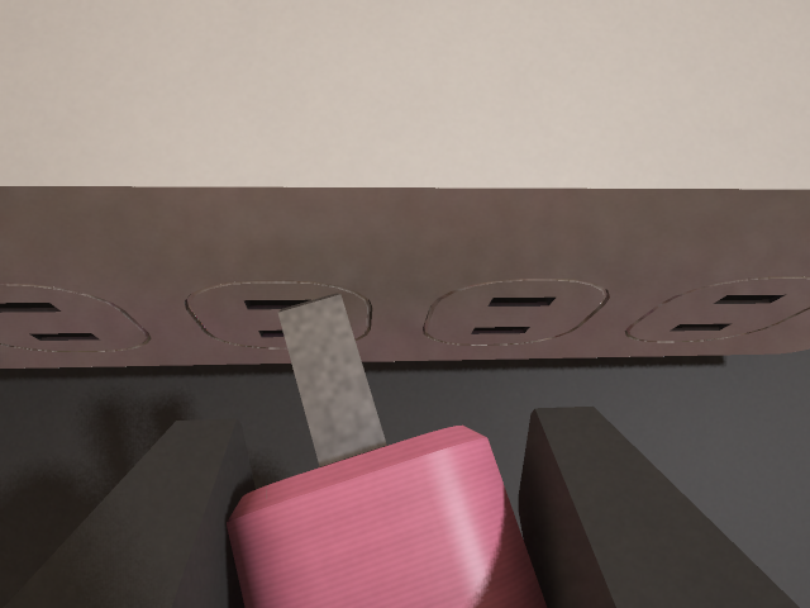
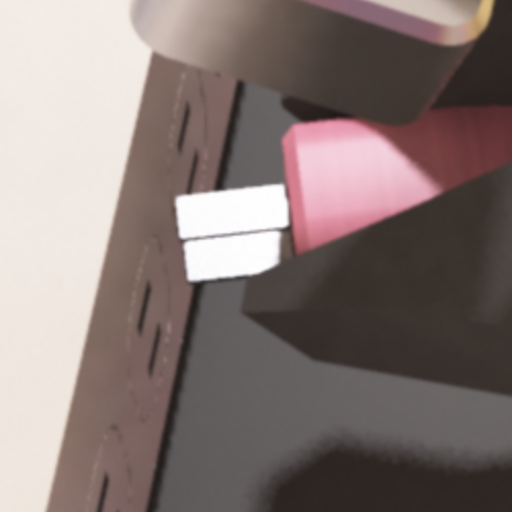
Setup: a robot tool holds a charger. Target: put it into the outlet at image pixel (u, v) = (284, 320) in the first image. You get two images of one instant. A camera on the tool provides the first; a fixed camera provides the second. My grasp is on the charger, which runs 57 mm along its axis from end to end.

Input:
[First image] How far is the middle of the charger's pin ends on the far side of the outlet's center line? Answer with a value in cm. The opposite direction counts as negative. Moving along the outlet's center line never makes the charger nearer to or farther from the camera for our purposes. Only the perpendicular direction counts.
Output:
-1.8
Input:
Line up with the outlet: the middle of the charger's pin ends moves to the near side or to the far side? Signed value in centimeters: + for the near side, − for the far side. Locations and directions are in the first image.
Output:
-1.8
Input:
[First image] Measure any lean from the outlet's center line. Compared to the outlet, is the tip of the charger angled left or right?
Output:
Left.
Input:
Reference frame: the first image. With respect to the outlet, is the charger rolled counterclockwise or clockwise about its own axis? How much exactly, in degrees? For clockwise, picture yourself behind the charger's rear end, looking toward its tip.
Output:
3° counterclockwise
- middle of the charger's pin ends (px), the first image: (316, 320)
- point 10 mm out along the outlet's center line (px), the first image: (282, 393)
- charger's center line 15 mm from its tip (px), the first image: (355, 456)
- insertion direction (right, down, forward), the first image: [-0.04, -0.94, 0.33]
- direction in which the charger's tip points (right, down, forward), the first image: [-0.30, -0.91, 0.28]
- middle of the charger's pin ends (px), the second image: (180, 242)
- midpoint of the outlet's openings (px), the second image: (149, 329)
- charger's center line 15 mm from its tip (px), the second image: (286, 230)
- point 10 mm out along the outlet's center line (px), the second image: (216, 337)
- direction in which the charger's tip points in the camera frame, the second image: [-0.99, 0.12, -0.04]
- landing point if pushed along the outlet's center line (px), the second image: (142, 238)
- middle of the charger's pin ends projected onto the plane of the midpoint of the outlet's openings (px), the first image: (316, 272)
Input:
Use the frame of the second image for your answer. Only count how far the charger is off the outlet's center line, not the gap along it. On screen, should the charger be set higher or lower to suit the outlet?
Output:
lower
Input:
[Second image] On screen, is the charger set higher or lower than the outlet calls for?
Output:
higher
